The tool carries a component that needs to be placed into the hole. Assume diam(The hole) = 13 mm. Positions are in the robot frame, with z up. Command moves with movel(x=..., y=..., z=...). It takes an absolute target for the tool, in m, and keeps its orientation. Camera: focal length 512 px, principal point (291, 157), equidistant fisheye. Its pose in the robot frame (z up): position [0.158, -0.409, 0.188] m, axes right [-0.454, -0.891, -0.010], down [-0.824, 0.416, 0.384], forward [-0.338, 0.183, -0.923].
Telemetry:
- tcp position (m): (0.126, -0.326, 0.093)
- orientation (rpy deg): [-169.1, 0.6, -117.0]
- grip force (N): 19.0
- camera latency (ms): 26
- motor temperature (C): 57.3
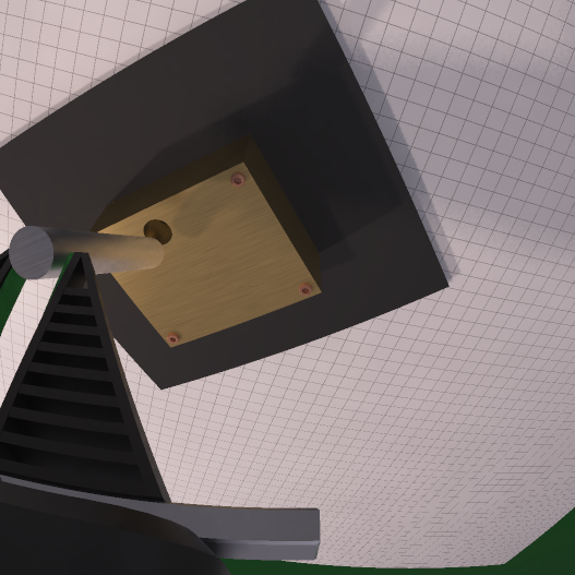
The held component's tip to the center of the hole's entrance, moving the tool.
movel(x=0.123, y=-0.322, z=0.070)
